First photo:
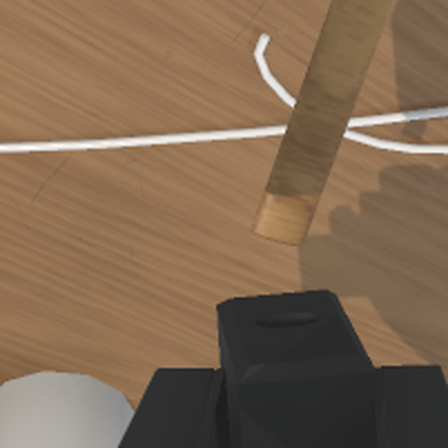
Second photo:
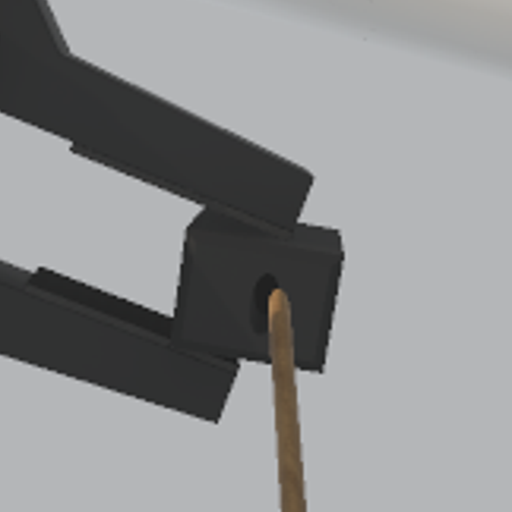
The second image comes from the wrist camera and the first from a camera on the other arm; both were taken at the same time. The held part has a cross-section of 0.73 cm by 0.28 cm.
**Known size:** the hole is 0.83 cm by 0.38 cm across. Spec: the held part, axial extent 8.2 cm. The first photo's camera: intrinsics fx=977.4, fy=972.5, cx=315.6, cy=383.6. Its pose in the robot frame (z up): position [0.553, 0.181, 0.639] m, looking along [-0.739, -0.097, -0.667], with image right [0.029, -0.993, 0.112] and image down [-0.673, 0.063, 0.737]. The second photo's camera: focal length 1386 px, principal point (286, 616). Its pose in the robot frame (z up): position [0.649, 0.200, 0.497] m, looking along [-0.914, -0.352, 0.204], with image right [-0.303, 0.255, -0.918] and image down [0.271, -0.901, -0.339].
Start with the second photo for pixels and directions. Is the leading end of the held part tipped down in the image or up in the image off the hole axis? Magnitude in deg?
up, 23.7 degrees
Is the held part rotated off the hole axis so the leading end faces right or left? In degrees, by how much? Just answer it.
left, 3.3 degrees
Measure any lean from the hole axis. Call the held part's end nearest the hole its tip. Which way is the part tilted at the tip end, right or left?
Left
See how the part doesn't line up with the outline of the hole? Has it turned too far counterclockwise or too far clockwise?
counterclockwise
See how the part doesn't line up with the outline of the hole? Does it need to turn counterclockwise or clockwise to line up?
clockwise
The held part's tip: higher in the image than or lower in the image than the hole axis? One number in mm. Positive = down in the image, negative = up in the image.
-0.5
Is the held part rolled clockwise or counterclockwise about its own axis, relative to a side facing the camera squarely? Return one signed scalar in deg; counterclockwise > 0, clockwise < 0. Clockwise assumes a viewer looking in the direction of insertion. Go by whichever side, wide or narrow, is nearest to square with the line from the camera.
-0.3
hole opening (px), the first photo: (288, 320)
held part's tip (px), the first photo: (276, 240)
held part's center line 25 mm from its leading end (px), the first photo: (351, 34)
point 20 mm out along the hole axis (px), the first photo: (285, 163)
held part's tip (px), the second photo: (279, 311)
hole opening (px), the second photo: (264, 304)
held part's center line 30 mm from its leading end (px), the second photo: (289, 458)
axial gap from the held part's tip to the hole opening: 9.9 mm
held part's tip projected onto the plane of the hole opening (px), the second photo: (280, 300)
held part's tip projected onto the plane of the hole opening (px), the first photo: (278, 313)
